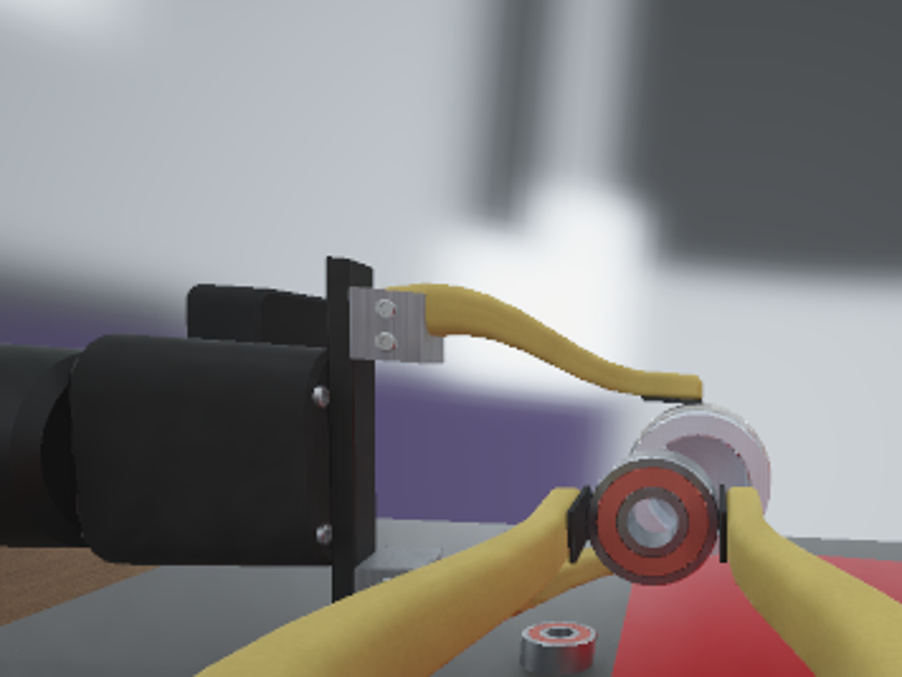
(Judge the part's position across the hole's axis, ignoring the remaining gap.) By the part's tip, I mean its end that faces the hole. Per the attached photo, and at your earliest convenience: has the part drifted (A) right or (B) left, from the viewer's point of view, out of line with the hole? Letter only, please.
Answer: B

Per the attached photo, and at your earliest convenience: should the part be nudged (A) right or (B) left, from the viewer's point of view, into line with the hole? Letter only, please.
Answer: A
